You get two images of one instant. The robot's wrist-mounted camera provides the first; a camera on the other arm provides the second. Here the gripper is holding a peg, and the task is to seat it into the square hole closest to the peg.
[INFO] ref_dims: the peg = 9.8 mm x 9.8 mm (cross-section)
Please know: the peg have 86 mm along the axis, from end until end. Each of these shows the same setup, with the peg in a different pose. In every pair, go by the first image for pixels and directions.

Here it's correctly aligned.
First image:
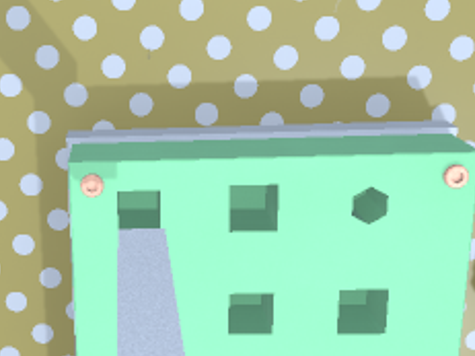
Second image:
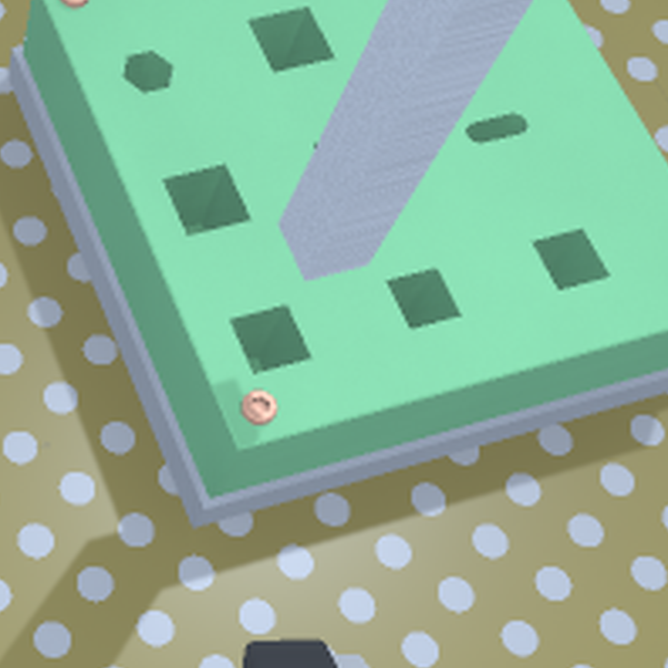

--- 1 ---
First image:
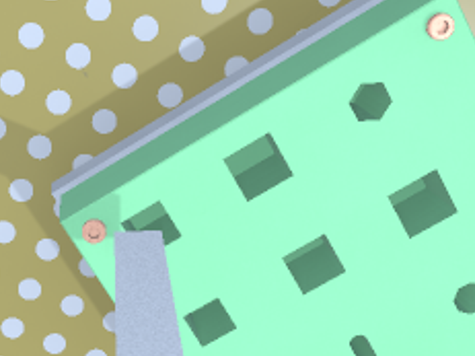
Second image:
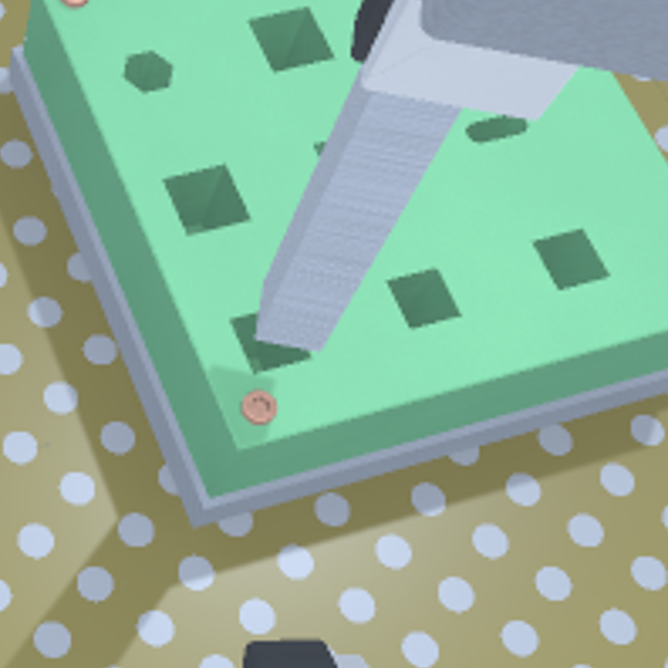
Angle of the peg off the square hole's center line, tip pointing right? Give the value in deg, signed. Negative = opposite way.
+2
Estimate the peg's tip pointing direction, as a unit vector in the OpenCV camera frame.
[0.03, -0.31, 0.95]

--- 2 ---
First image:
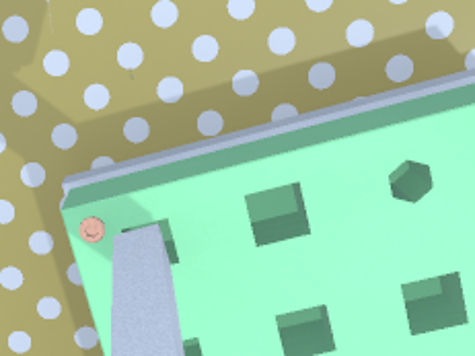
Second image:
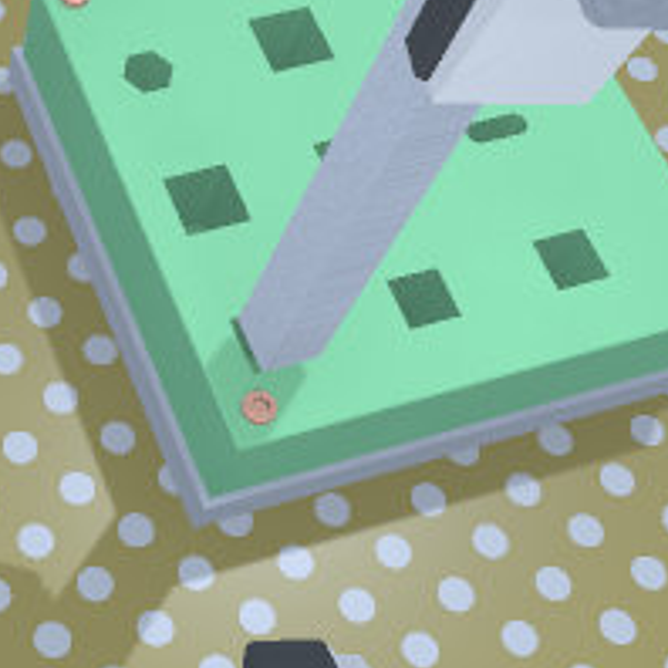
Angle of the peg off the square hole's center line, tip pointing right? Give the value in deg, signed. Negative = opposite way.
-3
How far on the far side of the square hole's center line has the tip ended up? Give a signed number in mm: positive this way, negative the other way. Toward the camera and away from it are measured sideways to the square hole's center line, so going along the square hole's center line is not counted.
+0.1
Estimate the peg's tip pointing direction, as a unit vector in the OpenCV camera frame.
[0.04, -0.32, 0.95]
